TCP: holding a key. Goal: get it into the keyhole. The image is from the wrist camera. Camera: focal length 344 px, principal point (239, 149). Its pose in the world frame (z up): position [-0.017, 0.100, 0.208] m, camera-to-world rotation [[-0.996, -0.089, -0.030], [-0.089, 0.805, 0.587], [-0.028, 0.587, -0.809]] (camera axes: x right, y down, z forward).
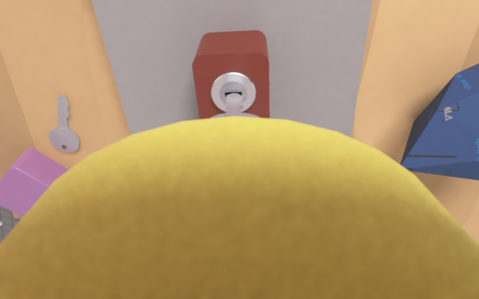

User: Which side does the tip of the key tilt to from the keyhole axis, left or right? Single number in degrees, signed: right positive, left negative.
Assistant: -2

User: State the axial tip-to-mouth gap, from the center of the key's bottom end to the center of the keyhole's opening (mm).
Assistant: 1.5 mm

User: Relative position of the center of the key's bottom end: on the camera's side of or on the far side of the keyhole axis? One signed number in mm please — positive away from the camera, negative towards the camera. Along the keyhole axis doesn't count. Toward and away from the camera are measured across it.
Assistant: -0.4

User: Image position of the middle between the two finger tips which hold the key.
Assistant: (235, 128)

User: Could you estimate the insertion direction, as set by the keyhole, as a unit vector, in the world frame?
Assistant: [0.00, 0.00, -1.00]

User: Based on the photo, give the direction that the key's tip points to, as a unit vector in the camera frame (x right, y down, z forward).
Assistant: [-0.02, -0.45, 0.89]

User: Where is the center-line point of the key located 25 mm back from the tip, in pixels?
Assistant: (235, 113)

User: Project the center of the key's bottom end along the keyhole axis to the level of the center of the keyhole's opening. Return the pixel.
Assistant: (234, 93)

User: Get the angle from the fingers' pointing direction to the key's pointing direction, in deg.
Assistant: 0°

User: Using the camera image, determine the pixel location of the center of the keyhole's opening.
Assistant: (233, 94)

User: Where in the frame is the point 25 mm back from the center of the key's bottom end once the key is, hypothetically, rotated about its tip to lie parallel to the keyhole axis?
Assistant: (232, 122)

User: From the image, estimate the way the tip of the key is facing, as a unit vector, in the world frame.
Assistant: [0.03, 0.16, -0.99]

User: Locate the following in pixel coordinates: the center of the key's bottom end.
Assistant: (234, 95)

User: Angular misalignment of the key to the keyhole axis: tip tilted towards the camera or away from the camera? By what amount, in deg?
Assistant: away, 9°

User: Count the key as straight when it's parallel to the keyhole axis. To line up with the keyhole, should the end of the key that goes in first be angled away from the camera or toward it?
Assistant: toward

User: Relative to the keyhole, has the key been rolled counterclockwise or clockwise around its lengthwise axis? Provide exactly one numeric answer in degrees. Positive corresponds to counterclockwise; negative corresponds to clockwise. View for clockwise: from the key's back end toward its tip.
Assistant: -3
